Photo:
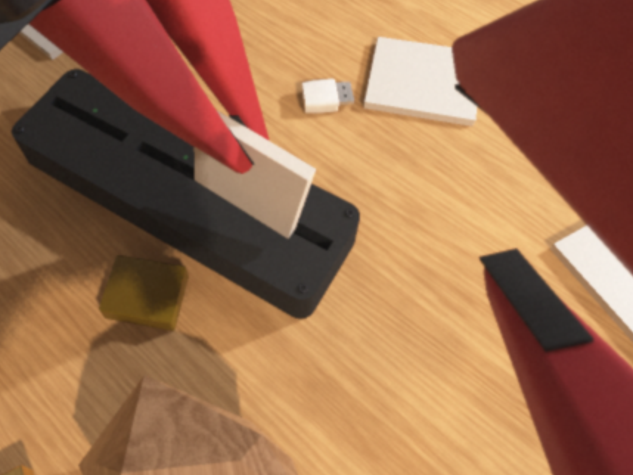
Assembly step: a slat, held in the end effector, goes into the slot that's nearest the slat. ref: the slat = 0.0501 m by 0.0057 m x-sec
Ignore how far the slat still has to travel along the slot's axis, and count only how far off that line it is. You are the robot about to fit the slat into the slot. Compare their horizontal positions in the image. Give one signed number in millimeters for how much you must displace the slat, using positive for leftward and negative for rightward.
-17.0 mm
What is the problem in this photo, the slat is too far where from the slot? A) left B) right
A
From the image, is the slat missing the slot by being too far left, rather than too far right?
Yes
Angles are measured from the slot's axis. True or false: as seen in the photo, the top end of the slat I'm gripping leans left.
False
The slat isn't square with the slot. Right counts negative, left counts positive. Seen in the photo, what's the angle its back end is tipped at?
-6.1°
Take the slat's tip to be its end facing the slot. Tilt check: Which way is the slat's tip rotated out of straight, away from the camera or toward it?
The tip is rotated 6.2° away from the camera.
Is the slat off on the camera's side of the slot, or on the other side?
the other side
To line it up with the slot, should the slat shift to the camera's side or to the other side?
the camera's side
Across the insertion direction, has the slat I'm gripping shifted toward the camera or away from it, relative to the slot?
It has shifted away from the camera.
